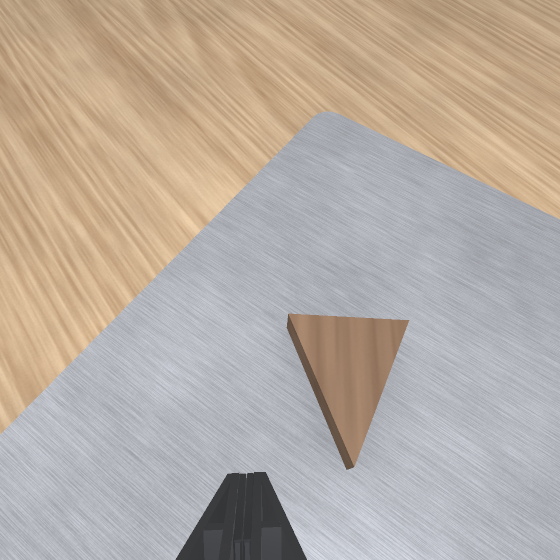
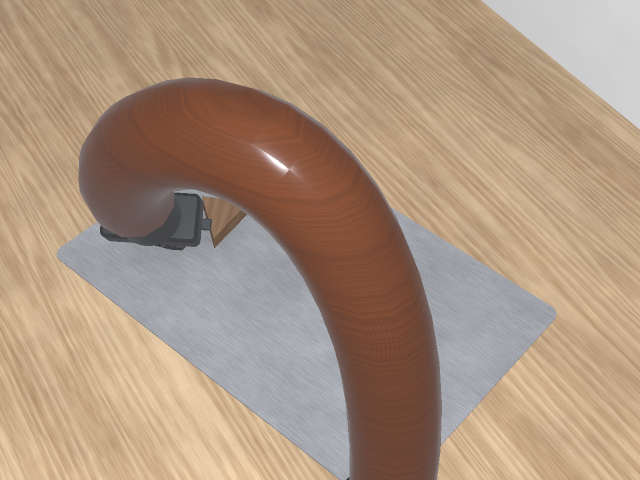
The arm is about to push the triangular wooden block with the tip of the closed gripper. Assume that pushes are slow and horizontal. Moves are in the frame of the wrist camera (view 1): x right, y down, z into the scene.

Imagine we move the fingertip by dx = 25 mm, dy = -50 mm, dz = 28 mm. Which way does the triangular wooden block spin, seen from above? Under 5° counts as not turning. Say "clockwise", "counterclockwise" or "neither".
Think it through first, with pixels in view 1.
The push goes from (247, 491) to (317, 324).
In view 1, it goes mostly up.
The center of mass is at (346, 367).
The push's line passes left of the center of mass.
Pushing up, left of the center of mass, turns it clockwise.
Answer: clockwise

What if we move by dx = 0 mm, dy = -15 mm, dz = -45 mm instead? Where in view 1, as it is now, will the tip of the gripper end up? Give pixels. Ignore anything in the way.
(229, 534)
